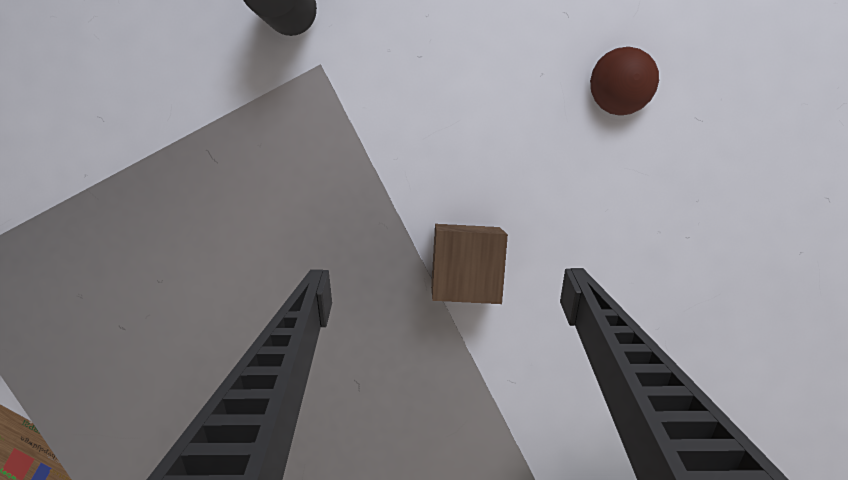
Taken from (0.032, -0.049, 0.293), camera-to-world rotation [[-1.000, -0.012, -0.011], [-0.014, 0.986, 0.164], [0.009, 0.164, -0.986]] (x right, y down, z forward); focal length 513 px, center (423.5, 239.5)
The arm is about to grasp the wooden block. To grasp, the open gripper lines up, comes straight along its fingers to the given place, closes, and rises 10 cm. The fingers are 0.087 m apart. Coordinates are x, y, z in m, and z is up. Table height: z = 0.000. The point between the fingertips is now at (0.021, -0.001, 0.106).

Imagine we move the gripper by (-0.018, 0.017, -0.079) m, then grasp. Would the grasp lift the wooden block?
Yes
